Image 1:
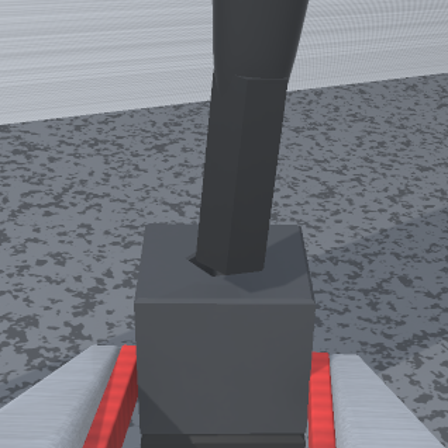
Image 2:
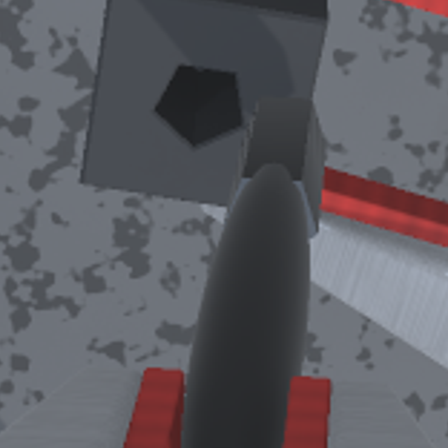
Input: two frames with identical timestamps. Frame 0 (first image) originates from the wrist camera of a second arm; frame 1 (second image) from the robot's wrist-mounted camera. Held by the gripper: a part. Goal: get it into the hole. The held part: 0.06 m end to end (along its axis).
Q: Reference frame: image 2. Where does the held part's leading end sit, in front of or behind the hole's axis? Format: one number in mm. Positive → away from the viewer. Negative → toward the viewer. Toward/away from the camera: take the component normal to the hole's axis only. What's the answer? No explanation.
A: 0.6
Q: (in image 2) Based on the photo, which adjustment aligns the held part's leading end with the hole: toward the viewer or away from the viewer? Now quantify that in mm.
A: Toward, 0.6 mm
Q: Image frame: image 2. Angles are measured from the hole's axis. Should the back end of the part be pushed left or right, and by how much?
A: Right, 4°
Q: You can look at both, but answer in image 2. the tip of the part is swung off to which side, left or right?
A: right
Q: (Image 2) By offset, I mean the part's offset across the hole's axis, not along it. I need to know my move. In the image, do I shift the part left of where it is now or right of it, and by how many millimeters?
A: Left of it, 7.1 mm
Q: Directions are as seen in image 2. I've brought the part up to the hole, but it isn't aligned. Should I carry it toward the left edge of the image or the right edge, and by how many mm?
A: The left edge, 7.1 mm
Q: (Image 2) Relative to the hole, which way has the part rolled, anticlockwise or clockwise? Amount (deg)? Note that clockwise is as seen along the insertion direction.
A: Anticlockwise, 9°
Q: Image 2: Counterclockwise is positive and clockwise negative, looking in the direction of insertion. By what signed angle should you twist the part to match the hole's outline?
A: -9°
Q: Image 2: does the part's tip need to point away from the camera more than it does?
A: no
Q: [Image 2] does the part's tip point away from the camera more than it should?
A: yes
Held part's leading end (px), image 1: x=230, y=262
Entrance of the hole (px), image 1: x=224, y=258
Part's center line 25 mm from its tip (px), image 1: x=259, y=11
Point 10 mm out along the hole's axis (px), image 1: x=225, y=175
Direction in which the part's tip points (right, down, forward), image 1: [-0.12, 0.89, 0.43]
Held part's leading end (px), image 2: x=284, y=130
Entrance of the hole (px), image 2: x=200, y=105
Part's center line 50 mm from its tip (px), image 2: x=237, y=413
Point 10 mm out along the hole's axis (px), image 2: x=197, y=157
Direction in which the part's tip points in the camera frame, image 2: [0.06, -0.37, 0.93]
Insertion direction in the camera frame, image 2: [0.00, -0.46, 0.89]
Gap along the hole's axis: 3.4 mm
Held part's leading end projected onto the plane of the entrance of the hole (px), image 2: x=284, y=113
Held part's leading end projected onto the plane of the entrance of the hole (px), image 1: x=230, y=290
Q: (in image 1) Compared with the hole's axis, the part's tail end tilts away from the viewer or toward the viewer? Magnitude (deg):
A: Away, 5°
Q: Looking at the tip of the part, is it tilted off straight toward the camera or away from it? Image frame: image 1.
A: Toward
